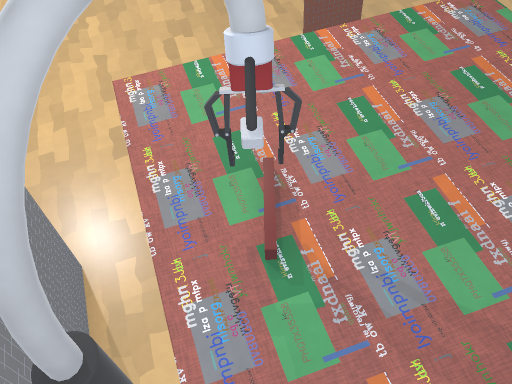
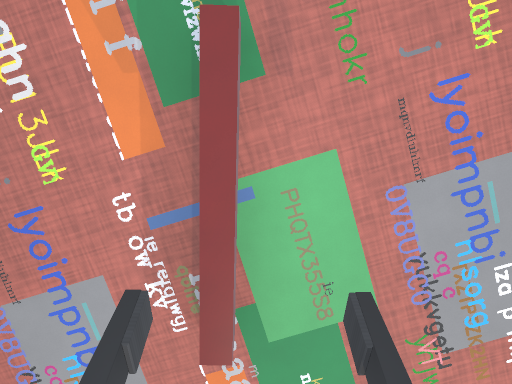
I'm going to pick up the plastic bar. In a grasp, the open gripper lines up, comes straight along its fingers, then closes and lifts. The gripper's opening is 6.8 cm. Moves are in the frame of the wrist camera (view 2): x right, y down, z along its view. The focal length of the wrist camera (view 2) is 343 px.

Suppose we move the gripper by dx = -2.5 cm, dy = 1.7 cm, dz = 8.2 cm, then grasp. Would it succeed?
Yes
